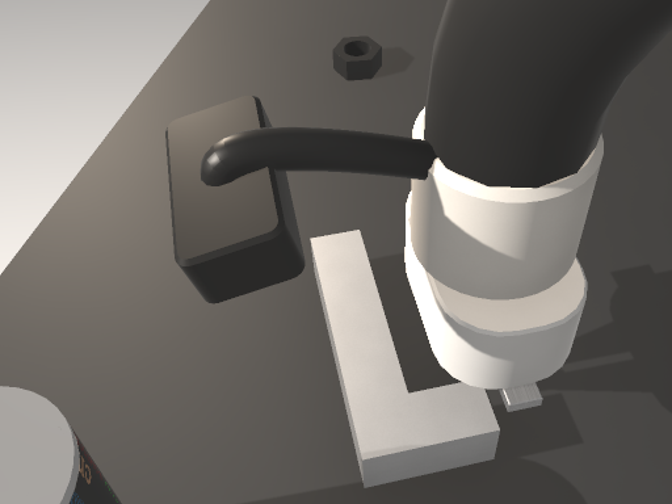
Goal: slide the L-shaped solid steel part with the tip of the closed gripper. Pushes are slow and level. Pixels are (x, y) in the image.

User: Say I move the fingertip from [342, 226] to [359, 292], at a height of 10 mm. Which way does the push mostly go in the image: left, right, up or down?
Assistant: down

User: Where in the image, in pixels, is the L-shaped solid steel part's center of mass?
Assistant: [378, 362]

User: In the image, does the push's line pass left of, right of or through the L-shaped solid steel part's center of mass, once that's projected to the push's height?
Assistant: Through it

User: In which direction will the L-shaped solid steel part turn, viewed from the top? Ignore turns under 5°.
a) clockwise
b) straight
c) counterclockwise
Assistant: b
